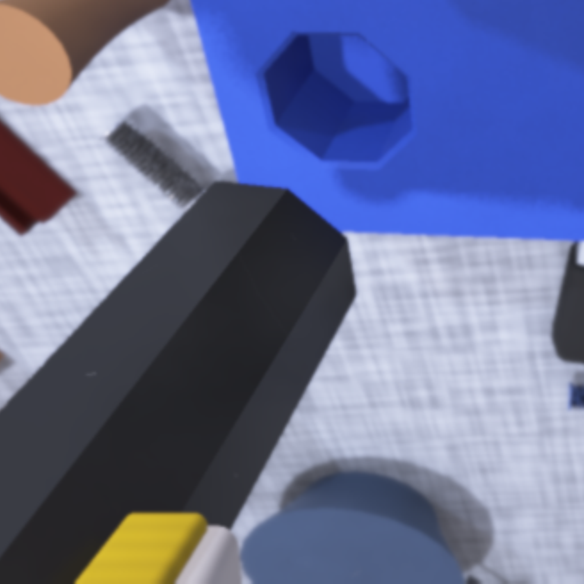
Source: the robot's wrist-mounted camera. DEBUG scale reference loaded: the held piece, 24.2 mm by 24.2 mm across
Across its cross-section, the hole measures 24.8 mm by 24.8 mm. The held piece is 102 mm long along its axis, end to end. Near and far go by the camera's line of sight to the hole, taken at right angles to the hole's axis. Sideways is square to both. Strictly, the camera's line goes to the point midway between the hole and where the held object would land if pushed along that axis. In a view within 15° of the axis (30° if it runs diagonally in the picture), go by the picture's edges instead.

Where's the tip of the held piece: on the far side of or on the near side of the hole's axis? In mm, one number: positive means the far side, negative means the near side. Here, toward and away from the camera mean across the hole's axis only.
3.9
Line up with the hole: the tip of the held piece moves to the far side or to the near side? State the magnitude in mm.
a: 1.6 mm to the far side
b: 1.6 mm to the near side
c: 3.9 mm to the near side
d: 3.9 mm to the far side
c
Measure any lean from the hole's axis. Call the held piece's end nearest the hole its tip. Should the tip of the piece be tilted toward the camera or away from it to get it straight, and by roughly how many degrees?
Away from the camera, 3.3°
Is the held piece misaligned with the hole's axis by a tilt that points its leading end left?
No
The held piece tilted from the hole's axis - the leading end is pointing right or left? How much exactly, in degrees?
5.2° right
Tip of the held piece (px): [268, 256]
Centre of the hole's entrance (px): [337, 104]
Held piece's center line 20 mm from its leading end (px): [188, 368]
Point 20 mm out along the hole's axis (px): [299, 168]
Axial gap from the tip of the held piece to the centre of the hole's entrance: 34.9 mm
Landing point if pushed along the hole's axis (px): [340, 127]
